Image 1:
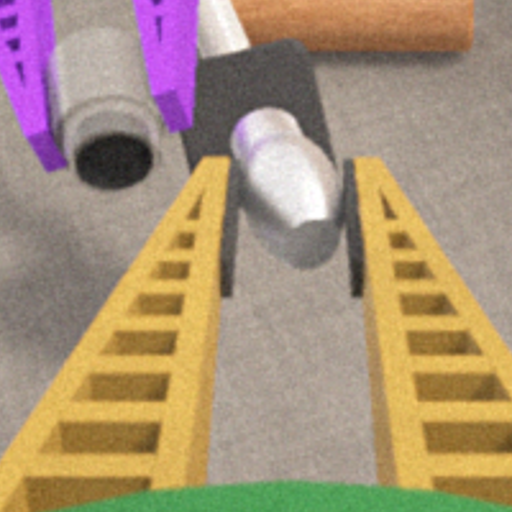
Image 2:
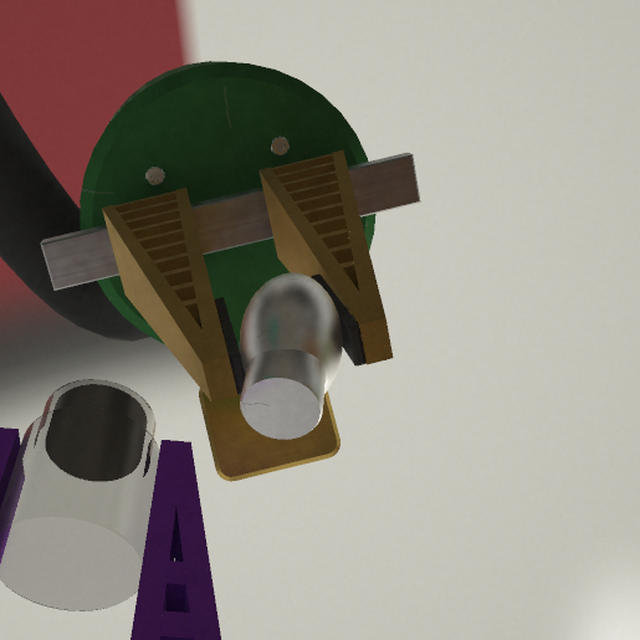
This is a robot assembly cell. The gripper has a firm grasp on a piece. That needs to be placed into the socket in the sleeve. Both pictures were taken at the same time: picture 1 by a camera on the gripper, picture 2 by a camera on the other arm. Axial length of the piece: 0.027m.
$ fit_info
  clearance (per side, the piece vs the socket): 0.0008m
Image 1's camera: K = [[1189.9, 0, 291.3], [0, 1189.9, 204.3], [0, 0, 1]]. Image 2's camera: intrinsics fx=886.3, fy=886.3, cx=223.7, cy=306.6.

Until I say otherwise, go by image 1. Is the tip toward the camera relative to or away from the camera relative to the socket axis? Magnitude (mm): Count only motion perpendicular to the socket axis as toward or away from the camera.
0.1 mm toward
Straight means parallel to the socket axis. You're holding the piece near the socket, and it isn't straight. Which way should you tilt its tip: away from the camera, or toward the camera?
toward
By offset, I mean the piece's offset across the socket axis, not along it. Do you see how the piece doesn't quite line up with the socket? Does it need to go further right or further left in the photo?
It needs to go further left.
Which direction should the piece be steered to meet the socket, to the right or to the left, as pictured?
It should be steered to the left.
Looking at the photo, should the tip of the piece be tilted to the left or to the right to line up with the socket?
To the right.
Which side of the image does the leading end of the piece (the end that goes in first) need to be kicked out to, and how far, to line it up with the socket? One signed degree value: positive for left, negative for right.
-5°
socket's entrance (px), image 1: [114, 163]
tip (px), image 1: [263, 135]
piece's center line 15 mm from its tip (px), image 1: [289, 193]
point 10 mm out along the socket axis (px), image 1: [121, 208]
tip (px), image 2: [280, 409]
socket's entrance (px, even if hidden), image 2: [100, 418]
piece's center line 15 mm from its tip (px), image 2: [290, 345]
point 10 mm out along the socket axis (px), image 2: [111, 369]
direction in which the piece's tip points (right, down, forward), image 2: [-0.15, 0.54, -0.83]
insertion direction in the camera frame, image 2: [-0.05, 0.62, -0.79]
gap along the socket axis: 0.8 mm
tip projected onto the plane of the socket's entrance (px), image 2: [280, 413]
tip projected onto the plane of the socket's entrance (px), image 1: [262, 132]
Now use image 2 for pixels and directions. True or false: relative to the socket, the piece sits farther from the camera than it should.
False
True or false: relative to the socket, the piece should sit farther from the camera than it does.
True
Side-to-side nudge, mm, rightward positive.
-24.2 mm
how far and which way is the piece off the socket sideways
24.2 mm right
